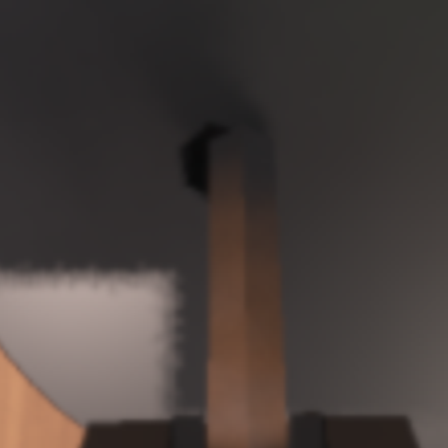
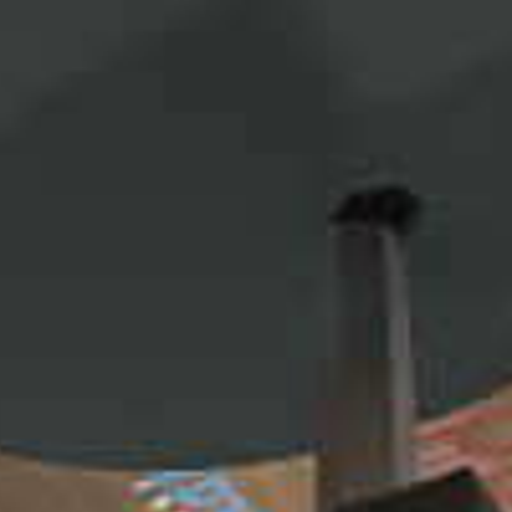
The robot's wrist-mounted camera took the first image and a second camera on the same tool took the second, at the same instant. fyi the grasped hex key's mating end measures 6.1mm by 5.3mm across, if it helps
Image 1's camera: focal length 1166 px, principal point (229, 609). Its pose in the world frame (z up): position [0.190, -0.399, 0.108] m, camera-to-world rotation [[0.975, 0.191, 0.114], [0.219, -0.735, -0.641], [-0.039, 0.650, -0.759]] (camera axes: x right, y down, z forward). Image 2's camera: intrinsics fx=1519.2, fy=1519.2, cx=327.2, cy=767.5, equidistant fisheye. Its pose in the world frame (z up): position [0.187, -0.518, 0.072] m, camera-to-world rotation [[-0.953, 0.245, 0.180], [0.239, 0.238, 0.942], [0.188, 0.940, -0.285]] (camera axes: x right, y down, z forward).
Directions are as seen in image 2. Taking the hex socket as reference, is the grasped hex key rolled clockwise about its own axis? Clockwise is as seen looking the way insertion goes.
yes
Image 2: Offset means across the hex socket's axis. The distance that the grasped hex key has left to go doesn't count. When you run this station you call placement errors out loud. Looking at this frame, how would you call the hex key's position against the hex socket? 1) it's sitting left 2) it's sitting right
1
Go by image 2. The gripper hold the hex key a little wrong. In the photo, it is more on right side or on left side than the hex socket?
Left side
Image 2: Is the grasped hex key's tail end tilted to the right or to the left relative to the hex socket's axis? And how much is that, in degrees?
7.4 degrees left
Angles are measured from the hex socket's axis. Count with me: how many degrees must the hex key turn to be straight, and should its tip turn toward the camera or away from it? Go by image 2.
16.4 degrees, toward the camera.
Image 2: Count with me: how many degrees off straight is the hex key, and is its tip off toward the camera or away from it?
16.4 degrees, away from the camera.
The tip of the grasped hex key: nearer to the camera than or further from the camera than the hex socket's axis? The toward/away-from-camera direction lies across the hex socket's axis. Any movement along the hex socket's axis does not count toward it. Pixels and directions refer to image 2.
further
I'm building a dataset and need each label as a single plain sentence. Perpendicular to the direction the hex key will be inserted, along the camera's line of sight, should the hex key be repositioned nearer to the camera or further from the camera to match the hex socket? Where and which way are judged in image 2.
It should be repositioned nearer to the camera.
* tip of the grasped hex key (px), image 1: (242, 154)
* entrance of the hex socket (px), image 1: (216, 165)
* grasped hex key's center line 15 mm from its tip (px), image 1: (244, 282)
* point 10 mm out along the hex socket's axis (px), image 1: (210, 212)
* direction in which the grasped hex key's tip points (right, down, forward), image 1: [-0.01, -0.85, 0.52]
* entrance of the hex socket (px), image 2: (378, 216)
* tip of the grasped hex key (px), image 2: (359, 249)
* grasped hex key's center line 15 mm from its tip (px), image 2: (364, 401)
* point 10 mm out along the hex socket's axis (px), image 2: (409, 337)
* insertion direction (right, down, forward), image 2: [-0.19, -0.94, 0.29]
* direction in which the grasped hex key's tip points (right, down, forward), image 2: [-0.01, -0.85, 0.52]
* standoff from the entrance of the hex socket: 1 mm
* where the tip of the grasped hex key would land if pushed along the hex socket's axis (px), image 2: (357, 238)
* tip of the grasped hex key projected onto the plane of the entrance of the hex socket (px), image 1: (242, 150)
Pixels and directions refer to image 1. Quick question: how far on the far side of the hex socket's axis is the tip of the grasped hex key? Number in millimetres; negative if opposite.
-2
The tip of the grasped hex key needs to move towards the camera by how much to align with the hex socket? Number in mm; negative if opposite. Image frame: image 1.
-2
